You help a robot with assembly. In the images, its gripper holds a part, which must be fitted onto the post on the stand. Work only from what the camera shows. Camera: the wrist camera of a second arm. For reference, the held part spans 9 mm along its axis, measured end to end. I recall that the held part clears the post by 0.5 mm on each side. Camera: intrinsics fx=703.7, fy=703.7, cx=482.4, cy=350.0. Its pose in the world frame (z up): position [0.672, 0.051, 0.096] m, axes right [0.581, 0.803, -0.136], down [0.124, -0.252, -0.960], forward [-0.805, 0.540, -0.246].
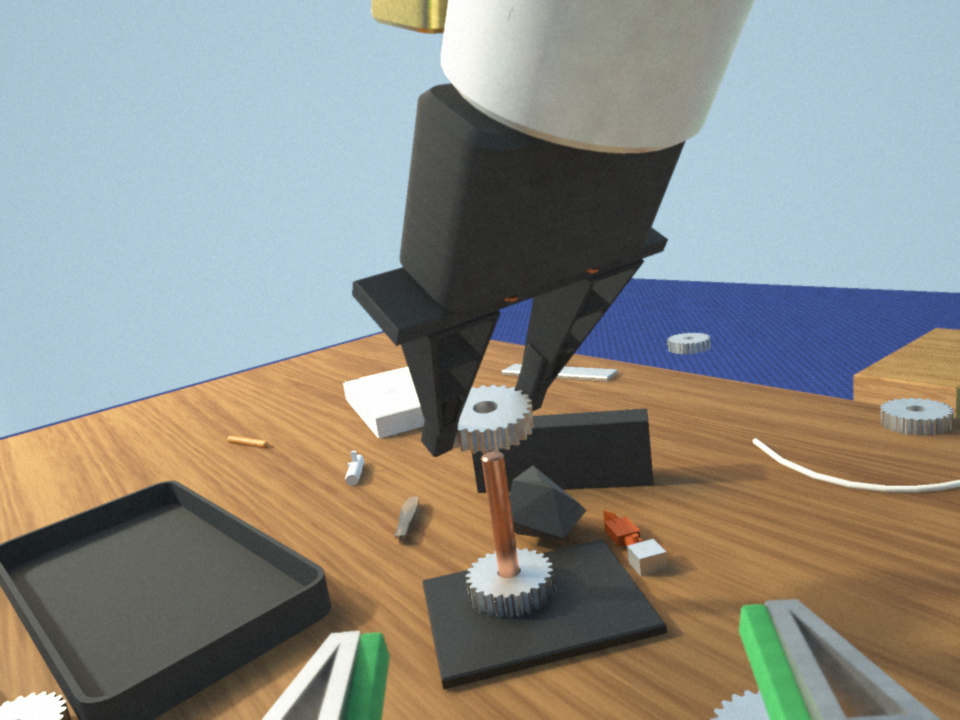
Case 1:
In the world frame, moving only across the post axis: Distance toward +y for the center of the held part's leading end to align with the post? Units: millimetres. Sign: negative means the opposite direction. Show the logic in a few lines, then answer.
Move to the right ≈ 0.2 mm, along [0.55, 0.83, 0.00]
Move further from the camera ≈ -1.3 mm, along [-0.83, 0.55, 0.00]
y: 0.2 × 0.83 + -1.3 × 0.55 = -0.5 mm
=> -0.5
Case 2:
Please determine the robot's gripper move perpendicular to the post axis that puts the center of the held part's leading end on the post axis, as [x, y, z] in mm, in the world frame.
[1.2, -0.5, 0.0]
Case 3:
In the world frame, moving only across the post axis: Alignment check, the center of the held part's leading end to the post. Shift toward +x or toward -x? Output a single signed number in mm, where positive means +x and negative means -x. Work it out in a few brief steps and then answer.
Move to the right ≈ 0.2 mm, along [0.55, 0.83, 0.00]
Move further from the camera ≈ -1.3 mm, along [-0.83, 0.55, 0.00]
x: 0.2 × 0.55 + -1.3 × -0.83 = 1.2 mm
=> 1.2
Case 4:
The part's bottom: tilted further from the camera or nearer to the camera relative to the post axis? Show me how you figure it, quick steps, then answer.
Bottom at (487, 428)
10 mm back along its center line: (485, 405)
If it were straight, that would be at (484, 403)
The difference has a component of 1.5 px nearer to the camera
At about 0.84 px/mm, that's 1.5 / 0.84 = 1.8 mm
Its top leans asin(1.8 / 10) = 10° that way, so its bottom points further from the camera
=> Further
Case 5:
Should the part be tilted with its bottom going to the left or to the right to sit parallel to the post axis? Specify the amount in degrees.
1° right
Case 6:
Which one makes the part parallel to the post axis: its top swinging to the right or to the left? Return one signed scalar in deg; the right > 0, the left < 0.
-1
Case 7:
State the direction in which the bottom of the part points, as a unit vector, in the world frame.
[-0.16, 0.09, -0.98]
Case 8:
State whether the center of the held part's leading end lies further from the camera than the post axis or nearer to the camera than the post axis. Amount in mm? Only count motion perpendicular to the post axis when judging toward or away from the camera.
1.3 mm further
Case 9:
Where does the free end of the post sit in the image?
(492, 455)
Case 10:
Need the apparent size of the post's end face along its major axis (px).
18
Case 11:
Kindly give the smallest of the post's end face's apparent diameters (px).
7
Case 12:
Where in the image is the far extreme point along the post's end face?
(491, 451)
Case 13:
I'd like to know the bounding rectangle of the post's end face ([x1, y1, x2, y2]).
[483, 451, 501, 458]
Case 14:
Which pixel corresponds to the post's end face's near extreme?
(492, 458)
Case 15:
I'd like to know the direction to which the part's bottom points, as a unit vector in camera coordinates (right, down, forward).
[0.11, 0.90, 0.42]
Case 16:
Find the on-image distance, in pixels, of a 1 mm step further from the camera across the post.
1.0
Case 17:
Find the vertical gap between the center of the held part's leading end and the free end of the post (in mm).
10.8
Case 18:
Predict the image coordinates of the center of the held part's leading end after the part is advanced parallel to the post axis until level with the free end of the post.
(491, 453)
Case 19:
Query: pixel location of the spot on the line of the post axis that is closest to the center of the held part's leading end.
(488, 429)
